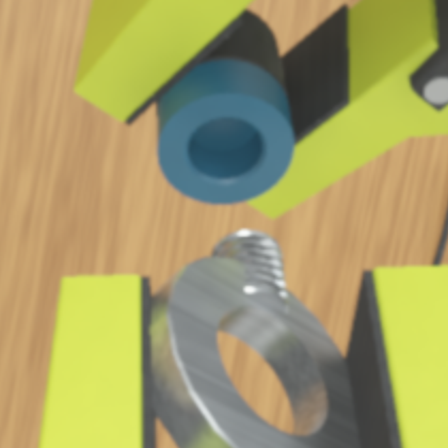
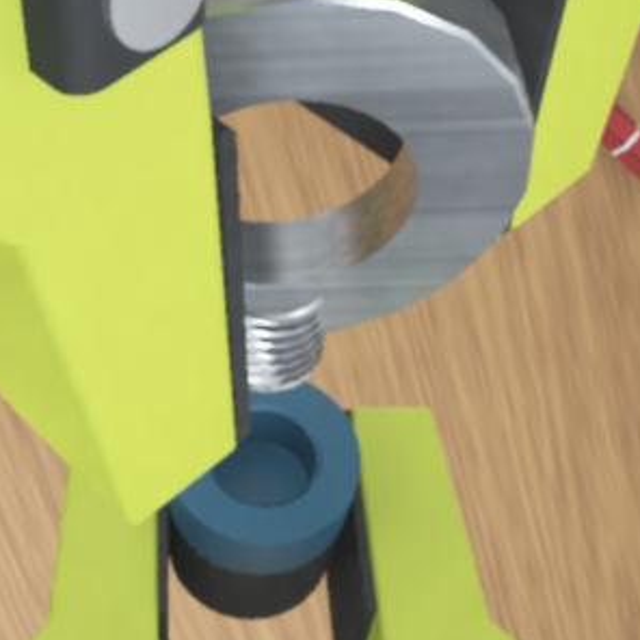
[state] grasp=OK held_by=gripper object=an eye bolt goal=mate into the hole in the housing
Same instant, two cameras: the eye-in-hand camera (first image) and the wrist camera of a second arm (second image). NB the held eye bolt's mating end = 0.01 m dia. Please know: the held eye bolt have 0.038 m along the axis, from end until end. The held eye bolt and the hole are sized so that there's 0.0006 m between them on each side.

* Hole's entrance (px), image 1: (225, 151)
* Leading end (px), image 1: (245, 254)
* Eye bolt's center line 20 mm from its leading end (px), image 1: (256, 370)
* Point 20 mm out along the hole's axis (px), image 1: (233, 241)
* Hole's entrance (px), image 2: (263, 454)
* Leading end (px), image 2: (266, 347)
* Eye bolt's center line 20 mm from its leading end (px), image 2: (279, 185)
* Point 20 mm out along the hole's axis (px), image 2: (281, 354)
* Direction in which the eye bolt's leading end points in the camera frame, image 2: [0.05, 0.47, 0.88]
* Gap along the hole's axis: 0.0221 m
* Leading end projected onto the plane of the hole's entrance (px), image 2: (249, 459)
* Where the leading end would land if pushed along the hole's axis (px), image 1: (235, 154)
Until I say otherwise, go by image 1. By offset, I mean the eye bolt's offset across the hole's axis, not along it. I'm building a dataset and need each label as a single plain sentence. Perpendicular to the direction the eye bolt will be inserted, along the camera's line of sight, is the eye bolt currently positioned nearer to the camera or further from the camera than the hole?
It is positioned further from the camera.
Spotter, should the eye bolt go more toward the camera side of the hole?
Yes
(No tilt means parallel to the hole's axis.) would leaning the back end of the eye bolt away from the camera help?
no
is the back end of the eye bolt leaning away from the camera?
yes
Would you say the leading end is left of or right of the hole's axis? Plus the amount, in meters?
0.0014 m right
